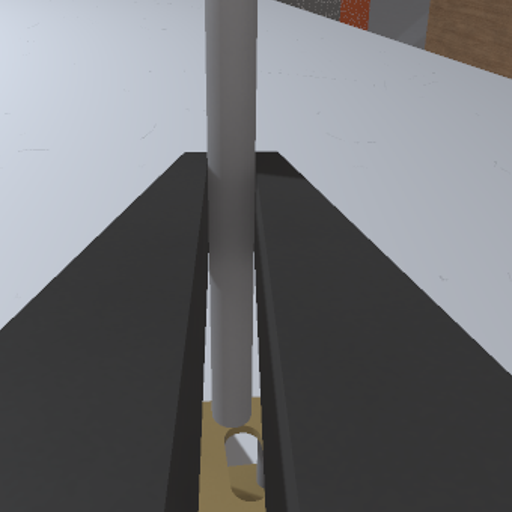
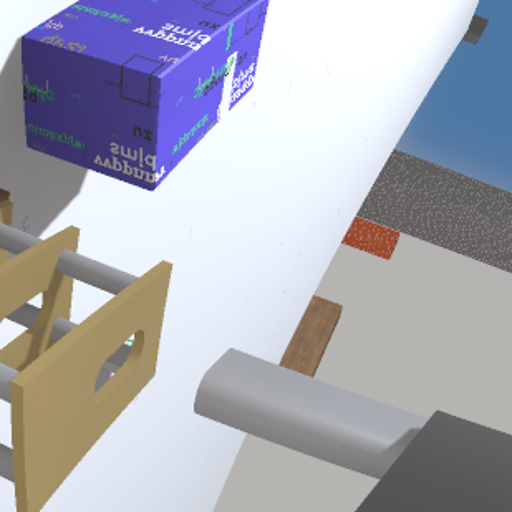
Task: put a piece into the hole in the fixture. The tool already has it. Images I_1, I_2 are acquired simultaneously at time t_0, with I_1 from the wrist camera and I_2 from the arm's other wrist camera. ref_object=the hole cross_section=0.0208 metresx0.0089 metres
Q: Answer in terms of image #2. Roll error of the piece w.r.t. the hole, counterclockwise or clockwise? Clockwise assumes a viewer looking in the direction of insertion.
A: Clockwise
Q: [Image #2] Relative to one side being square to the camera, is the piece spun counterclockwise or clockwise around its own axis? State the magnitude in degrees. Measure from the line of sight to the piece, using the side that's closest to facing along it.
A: Counterclockwise, 26.8°
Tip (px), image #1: x=231, y=391
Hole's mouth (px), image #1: x=246, y=461
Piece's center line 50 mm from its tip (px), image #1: x=231, y=187
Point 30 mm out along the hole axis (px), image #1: x=247, y=357
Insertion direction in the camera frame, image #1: [0.01, 0.91, 0.41]
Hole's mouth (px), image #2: x=120, y=364
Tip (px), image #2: x=214, y=379
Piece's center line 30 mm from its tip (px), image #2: x=363, y=433
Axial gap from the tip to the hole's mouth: 19 mm
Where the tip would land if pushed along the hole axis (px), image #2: x=127, y=345
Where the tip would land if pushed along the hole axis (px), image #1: x=231, y=454
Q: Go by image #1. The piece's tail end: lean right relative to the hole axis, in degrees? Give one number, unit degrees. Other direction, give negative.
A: 0.0
